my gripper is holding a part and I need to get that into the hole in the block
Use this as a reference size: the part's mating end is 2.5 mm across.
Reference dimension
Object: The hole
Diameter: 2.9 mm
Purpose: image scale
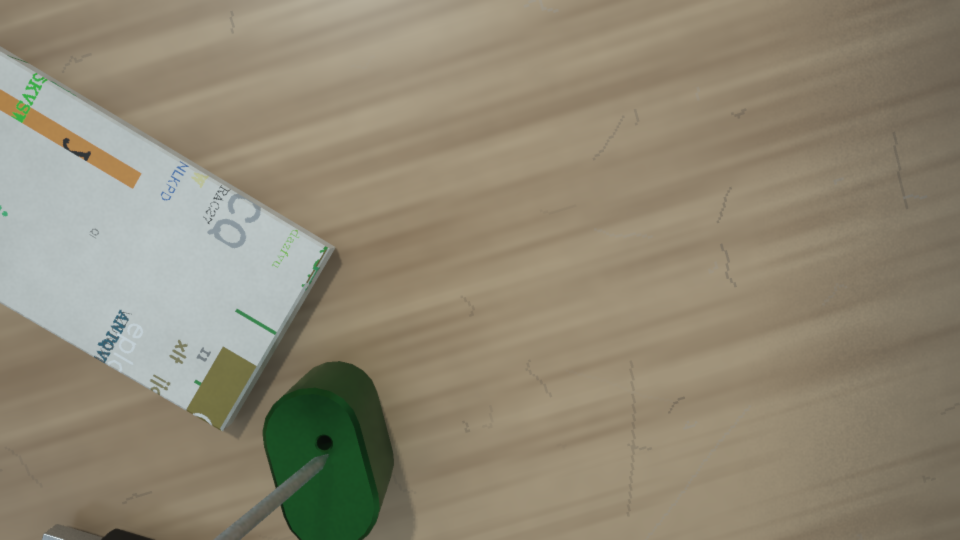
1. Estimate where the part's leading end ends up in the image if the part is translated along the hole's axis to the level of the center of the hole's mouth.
(328, 454)
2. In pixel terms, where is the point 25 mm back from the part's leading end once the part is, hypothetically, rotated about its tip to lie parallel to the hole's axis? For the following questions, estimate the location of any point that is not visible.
(287, 520)
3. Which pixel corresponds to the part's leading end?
(328, 454)
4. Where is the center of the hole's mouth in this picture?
(323, 443)
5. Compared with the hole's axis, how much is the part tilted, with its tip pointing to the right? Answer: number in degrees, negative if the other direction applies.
16.5
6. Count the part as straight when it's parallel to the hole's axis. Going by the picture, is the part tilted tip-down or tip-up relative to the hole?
tip-up
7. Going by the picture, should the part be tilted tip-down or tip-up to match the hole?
tip-down
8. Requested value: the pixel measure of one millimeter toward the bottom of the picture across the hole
5.2
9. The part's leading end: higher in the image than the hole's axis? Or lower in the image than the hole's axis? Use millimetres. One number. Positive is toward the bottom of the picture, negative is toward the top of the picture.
2.1
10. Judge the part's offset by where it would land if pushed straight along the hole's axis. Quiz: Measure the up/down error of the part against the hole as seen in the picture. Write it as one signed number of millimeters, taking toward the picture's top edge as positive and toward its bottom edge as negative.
-2.1 mm
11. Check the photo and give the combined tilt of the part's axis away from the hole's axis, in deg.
16.9°
